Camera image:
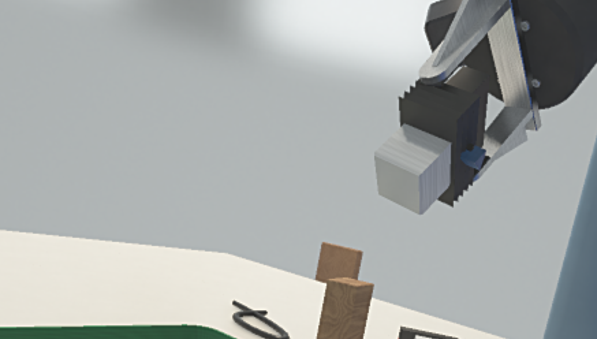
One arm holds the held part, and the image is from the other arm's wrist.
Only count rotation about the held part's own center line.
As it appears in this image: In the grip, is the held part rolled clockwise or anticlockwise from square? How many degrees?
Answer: 16 degrees clockwise
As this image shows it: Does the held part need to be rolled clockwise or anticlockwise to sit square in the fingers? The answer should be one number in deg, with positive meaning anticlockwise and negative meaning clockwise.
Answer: 16
